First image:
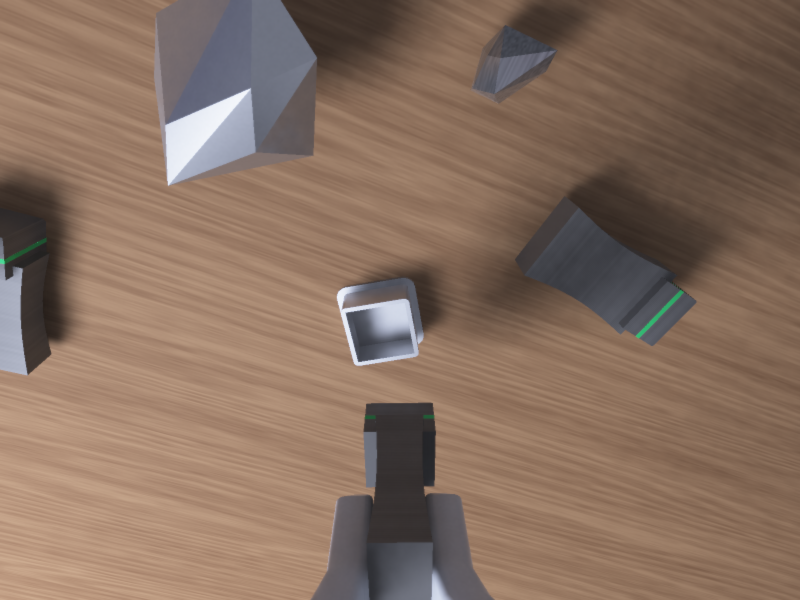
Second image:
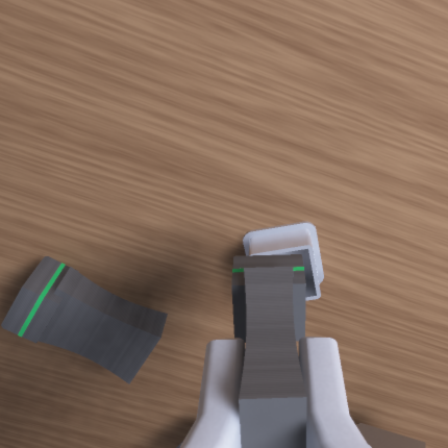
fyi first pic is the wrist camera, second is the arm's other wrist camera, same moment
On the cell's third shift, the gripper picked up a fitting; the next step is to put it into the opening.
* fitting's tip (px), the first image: (399, 428)
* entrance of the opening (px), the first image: (380, 333)
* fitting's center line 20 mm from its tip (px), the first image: (400, 487)
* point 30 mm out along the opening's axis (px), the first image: (378, 399)
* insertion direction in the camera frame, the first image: [-0.02, -0.45, 0.89]
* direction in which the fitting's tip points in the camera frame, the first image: [0.00, -0.40, 0.92]
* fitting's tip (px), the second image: (268, 281)
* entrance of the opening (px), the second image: (285, 277)
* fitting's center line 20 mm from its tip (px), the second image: (270, 341)
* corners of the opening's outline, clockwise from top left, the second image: (252, 257), (308, 248), (316, 295), (262, 304)
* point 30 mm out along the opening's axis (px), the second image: (289, 349)
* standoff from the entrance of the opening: 23.0 mm
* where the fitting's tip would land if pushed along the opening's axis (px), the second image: (267, 234)
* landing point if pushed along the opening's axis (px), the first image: (398, 375)

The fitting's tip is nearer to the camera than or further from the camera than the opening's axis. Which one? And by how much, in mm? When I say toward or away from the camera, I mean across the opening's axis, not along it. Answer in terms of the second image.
14.9 mm nearer

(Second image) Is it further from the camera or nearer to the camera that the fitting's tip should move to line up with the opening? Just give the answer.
further

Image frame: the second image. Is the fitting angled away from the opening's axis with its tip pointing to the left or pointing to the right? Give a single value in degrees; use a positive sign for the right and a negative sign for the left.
-0.7

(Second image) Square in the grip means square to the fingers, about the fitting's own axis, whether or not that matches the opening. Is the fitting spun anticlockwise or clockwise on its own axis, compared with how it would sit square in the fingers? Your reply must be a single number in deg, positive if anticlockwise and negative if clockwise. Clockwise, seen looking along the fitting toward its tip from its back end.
0.0

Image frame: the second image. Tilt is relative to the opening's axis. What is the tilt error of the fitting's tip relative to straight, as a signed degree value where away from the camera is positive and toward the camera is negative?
-2.9°

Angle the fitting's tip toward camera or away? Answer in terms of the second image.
away

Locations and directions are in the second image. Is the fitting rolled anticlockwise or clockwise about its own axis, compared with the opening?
clockwise

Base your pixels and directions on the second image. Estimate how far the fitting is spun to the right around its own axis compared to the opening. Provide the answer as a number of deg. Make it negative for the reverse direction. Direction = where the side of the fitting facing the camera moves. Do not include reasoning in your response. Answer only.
9.5

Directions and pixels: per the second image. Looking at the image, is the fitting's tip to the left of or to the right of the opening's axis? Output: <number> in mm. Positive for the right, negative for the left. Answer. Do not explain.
-4.6

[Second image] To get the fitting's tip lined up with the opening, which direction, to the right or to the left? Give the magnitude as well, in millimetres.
4.6 mm right
